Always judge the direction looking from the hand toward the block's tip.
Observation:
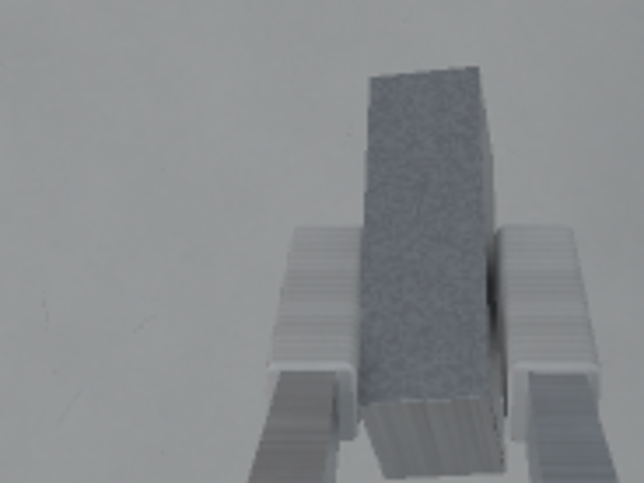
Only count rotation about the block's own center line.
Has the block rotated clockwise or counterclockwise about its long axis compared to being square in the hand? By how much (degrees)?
counterclockwise, 8 degrees
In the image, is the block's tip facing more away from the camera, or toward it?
away
